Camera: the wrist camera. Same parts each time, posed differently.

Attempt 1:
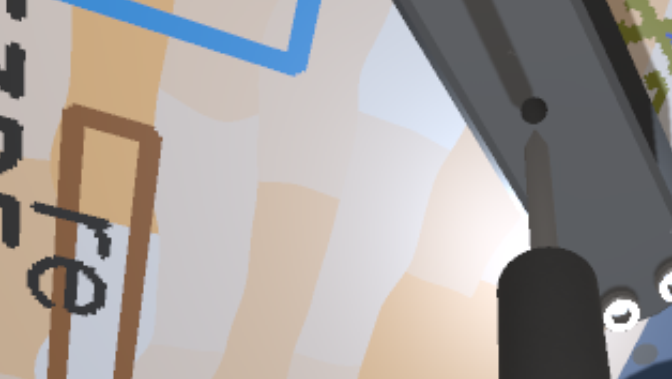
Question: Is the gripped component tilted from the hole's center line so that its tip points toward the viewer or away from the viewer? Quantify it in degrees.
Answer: Toward, 2 degrees
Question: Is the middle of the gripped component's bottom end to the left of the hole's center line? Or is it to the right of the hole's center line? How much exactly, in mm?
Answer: Left, 0.8 mm
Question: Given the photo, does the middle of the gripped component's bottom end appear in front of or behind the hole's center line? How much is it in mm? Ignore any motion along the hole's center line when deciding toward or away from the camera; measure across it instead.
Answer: Behind, 1.8 mm

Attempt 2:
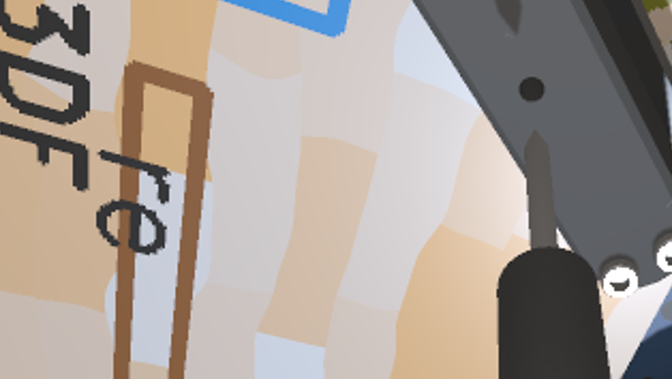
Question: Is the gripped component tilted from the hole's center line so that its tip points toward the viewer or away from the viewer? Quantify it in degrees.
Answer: 0 degrees
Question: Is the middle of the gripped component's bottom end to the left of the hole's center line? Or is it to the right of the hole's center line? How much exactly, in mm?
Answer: 0.0 mm
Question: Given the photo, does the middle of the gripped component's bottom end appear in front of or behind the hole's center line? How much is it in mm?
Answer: 0.0 mm

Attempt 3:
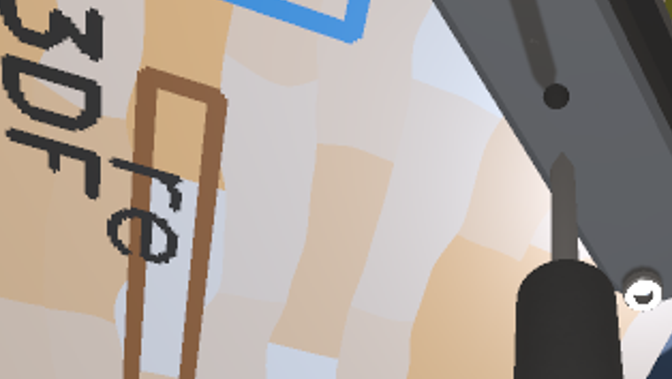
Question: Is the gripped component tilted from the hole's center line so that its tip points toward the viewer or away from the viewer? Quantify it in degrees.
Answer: Away, 2 degrees
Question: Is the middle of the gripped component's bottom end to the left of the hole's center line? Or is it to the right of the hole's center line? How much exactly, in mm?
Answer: Right, 0.1 mm
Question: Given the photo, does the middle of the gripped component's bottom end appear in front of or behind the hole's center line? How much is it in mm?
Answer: Behind, 4.6 mm

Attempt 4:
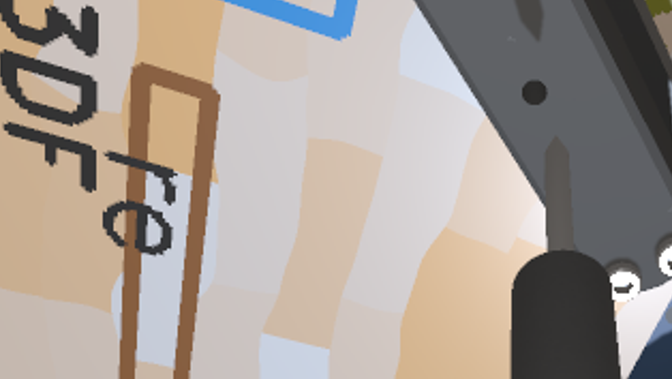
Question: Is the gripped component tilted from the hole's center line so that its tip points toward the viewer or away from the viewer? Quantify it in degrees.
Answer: 0 degrees
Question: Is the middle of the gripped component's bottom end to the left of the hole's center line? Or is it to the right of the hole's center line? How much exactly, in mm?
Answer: Right, 2.5 mm
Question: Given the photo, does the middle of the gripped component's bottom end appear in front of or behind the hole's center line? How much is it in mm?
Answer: Behind, 0.7 mm

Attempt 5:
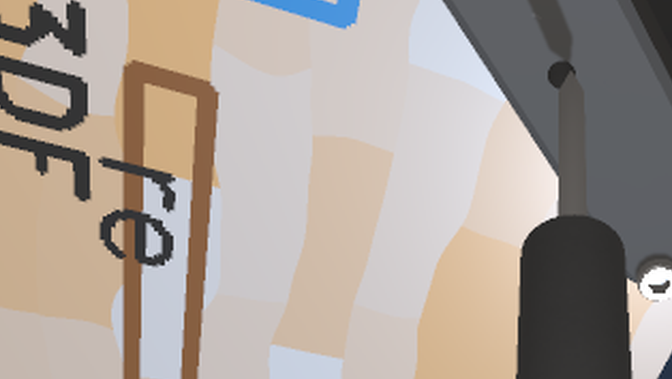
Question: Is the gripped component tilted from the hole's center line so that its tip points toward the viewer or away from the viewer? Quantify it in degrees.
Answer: Toward, 6 degrees
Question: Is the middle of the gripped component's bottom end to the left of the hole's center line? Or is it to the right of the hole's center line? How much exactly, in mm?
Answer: Right, 1.2 mm
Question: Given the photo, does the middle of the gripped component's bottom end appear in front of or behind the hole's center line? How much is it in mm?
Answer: In front, 0.7 mm

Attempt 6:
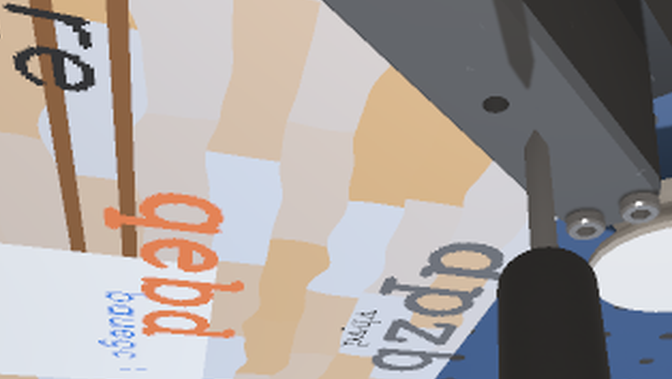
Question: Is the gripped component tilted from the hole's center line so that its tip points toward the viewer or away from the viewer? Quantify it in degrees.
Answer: Away, 29 degrees
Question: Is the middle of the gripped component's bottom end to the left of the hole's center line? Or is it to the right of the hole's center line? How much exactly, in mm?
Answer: Right, 5.1 mm
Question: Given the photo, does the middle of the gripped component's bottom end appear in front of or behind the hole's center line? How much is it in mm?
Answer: In front, 0.1 mm

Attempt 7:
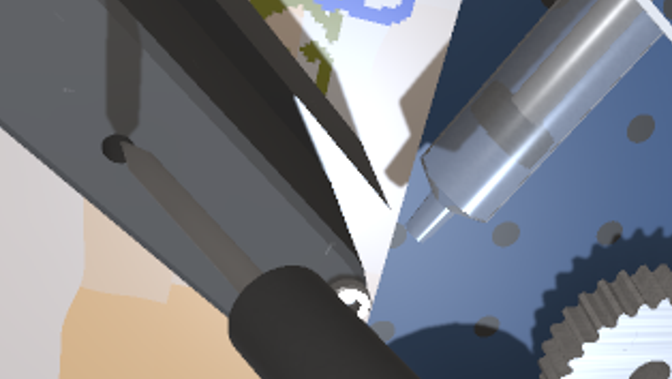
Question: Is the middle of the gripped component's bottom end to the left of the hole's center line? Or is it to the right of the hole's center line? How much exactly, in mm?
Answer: Right, 0.5 mm
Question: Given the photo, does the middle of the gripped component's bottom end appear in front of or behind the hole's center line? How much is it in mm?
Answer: In front, 0.9 mm
